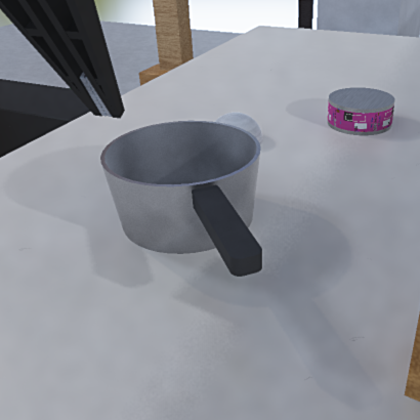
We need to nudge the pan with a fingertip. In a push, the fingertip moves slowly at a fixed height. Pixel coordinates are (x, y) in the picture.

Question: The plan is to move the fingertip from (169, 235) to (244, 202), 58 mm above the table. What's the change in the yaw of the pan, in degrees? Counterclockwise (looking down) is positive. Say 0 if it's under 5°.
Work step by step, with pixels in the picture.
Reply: In the picture, it goes mostly right.
The center of mass is at (187, 194). Projected to the push's height, it's at (184, 163).
The push's line passes below the center of mass.
Pushing right, below the center of mass, turns it counterclockwise.
Answer: 21
